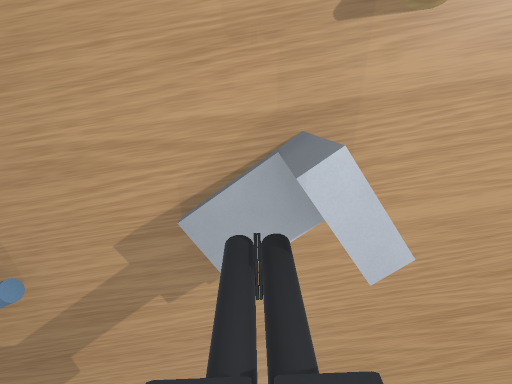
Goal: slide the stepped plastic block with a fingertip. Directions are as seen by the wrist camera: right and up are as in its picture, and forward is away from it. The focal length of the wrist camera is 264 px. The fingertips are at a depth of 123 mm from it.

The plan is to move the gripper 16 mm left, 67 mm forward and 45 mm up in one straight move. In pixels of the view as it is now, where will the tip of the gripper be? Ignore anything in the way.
(234, 167)

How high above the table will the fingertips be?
-28 mm

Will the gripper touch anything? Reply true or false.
true

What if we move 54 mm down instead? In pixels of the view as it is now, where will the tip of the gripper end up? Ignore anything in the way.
(257, 367)

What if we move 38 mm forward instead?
(257, 236)

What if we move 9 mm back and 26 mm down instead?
(257, 315)
